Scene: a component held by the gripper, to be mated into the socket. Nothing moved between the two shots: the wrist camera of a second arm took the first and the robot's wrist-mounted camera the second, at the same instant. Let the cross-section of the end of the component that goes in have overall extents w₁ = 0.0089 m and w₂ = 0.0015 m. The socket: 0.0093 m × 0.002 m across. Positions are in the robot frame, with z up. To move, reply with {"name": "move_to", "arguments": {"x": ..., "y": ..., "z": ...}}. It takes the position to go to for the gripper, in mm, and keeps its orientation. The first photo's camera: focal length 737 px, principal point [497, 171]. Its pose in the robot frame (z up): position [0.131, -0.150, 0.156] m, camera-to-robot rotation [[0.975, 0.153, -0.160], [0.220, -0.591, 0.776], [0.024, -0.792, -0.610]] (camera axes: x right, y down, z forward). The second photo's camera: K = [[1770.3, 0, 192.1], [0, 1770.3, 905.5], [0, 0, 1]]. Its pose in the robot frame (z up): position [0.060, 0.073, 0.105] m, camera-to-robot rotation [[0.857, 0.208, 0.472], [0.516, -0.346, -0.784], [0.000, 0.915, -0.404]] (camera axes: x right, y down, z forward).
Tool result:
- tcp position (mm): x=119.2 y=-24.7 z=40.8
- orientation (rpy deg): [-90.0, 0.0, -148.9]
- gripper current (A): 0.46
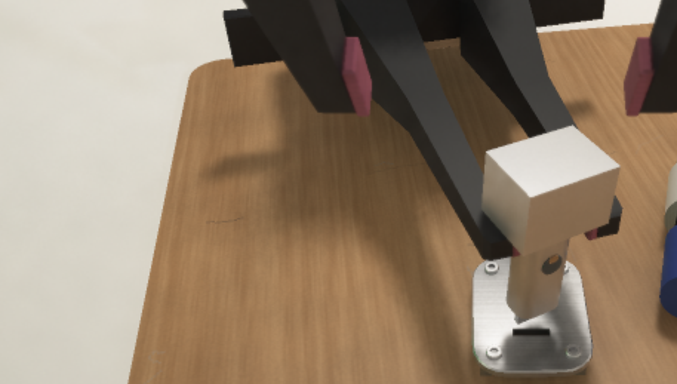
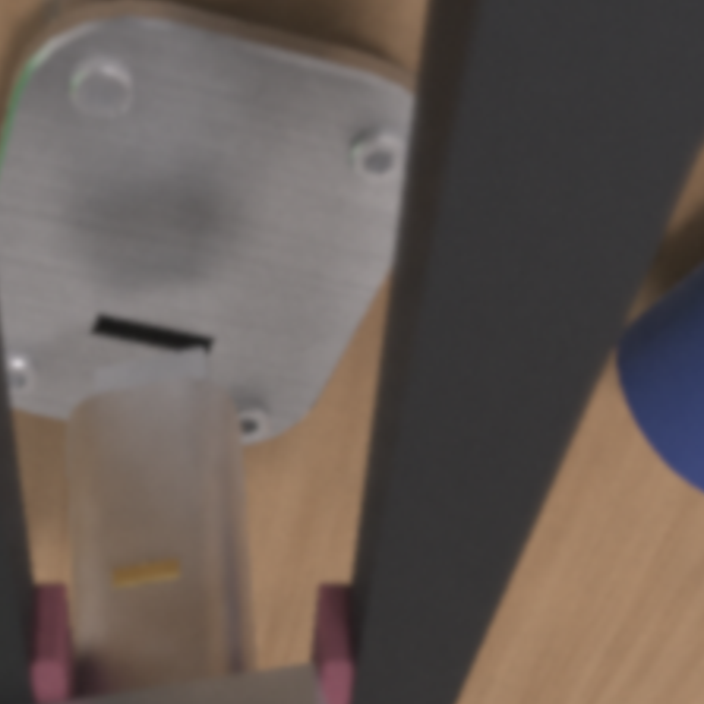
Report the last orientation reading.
[-90.0, 0.0, -148.9]
